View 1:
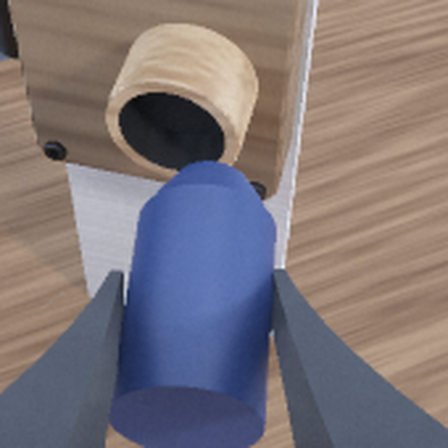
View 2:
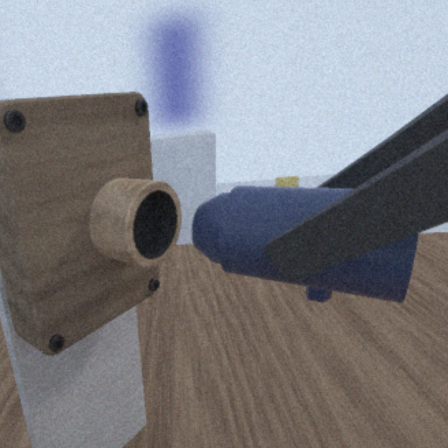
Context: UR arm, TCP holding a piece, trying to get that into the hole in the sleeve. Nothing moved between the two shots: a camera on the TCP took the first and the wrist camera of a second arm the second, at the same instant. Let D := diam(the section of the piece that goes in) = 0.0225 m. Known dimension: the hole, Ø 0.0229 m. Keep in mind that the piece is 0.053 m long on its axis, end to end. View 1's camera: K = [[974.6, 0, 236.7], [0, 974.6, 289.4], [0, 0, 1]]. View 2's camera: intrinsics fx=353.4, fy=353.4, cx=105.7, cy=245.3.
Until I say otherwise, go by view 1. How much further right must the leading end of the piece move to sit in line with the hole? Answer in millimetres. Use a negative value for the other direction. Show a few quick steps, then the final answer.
Tip at (211, 186), hole at (171, 133)
Gap along the axis ≈ 9.7 mm
Pushed straight in, it lands at (223, 150)
Its miss has a component of 54.5 px right
Scale that way ≈ 4.87 px/mm
Offset = 54.5 / 4.87 = 11.2 mm
So: -11.2
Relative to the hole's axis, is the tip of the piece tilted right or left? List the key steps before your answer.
Tip at (211, 186)
50 mm back along its center line: (187, 409)
If it were straight, that would be at (141, 401)
The difference has a component of 46.2 px right
At about 5.78 px/mm, that's 46.2 / 5.78 = 8.0 mm
Its back end leans asin(8.0 / 50) = 9° that way, so its tip points left
So: Left
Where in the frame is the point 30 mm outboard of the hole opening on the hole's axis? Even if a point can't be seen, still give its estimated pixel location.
(129, 247)
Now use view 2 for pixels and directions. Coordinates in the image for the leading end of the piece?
(201, 226)
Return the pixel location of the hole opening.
(156, 225)
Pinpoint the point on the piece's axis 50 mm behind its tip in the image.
(396, 246)
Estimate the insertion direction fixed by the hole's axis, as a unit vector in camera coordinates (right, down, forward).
[-0.68, -0.18, 0.71]
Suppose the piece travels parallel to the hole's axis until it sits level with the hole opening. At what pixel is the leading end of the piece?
(176, 222)
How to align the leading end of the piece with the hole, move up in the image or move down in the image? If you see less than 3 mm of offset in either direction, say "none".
none
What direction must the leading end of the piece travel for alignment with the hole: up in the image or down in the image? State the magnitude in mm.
Down, 2.0 mm
